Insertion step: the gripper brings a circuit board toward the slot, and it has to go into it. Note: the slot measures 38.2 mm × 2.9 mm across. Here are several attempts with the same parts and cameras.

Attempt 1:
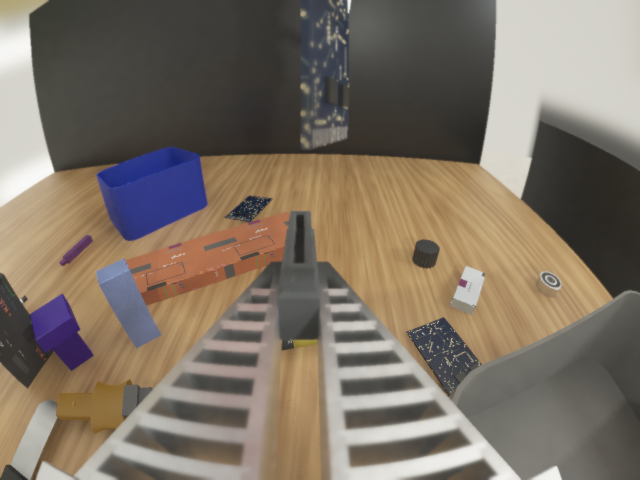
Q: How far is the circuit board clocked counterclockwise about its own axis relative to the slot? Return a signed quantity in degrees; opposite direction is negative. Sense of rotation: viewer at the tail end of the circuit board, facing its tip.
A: -20
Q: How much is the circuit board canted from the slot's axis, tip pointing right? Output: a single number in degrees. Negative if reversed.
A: 0

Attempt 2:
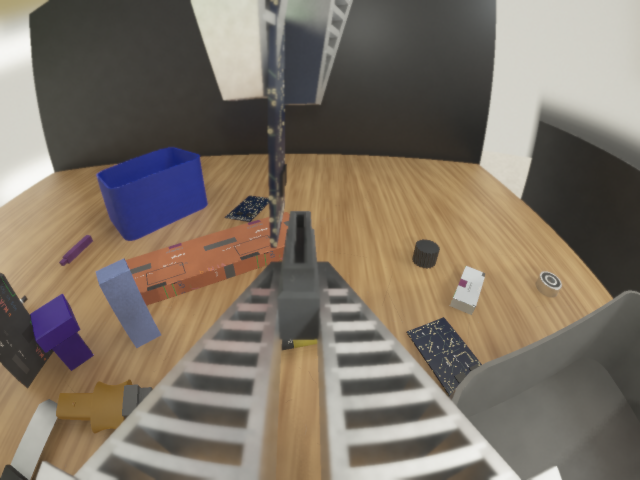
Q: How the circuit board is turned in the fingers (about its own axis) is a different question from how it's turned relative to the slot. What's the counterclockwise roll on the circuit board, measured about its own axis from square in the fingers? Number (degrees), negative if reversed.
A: 27
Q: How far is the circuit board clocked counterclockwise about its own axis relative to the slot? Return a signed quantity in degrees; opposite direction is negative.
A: 0
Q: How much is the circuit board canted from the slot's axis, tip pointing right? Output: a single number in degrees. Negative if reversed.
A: -1

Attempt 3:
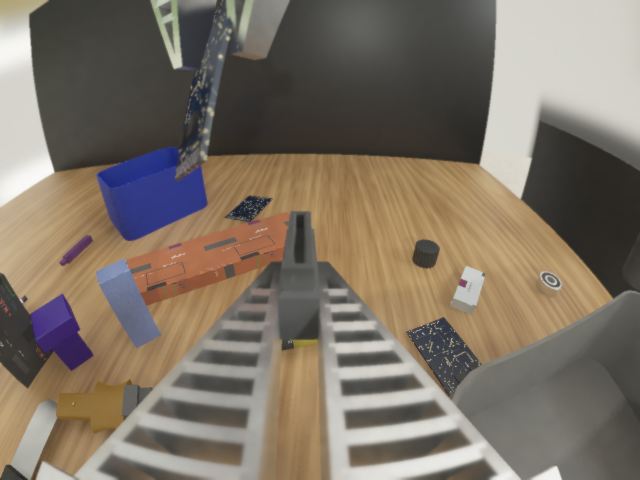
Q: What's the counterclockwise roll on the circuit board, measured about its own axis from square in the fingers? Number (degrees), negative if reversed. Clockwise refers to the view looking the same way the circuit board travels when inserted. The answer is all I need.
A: -33
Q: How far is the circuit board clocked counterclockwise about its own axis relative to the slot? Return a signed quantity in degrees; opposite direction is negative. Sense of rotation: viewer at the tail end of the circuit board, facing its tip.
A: 33
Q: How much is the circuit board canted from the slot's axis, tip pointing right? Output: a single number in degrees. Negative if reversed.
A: -9

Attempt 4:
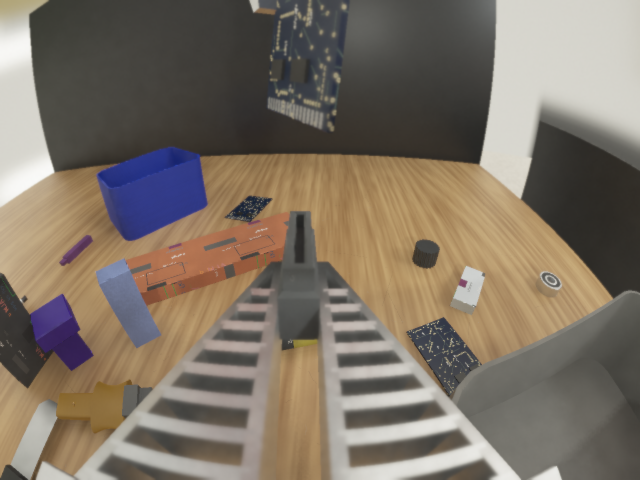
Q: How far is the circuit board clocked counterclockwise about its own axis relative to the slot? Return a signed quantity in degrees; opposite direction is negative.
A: 28
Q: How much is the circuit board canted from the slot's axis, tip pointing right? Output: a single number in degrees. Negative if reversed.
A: -5

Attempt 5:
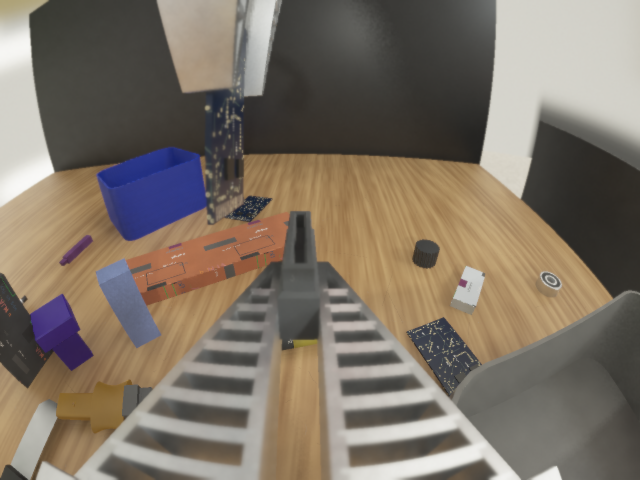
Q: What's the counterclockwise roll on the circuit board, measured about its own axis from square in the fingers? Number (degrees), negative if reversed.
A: 0
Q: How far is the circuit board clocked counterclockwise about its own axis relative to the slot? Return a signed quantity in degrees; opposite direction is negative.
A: 0
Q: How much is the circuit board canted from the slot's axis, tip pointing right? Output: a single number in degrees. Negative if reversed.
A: -2

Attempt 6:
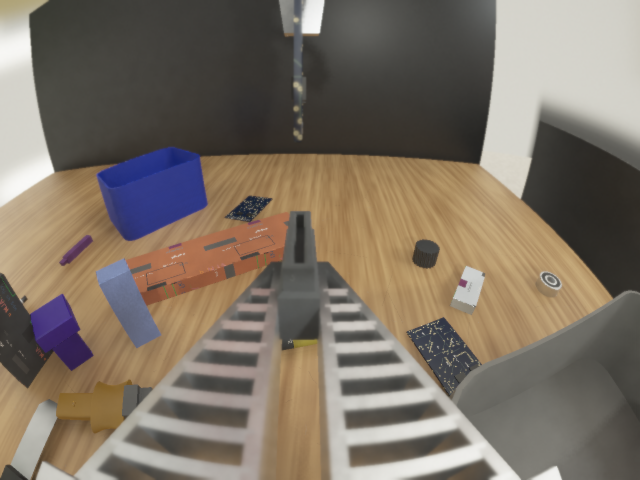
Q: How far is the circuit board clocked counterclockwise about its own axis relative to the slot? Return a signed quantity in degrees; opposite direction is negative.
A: 0
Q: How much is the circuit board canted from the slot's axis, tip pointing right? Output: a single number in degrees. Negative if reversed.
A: 0

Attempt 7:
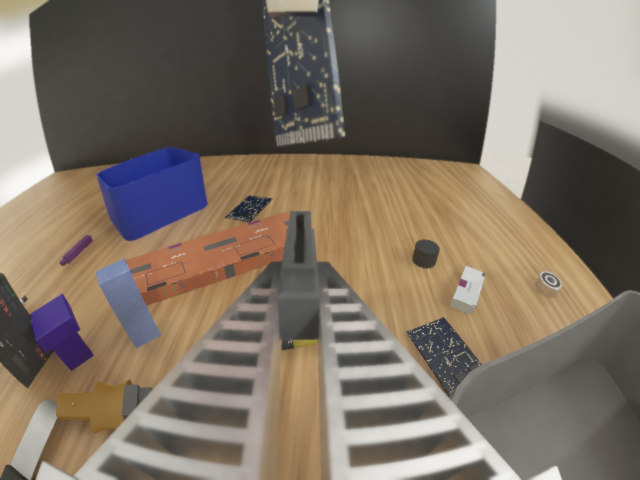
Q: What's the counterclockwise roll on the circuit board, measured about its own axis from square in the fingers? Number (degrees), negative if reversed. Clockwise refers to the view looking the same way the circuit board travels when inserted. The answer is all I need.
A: 30
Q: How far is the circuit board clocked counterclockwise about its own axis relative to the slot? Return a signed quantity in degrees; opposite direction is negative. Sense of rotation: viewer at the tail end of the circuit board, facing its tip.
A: 30
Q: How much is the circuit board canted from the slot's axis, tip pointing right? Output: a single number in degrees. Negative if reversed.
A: 6

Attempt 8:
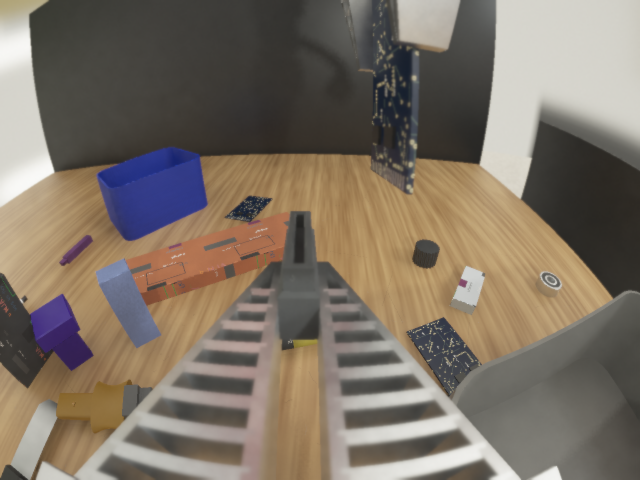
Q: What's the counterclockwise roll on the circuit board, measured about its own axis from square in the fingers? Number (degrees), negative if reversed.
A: 0
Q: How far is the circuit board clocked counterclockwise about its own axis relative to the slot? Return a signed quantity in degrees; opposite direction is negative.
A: 1
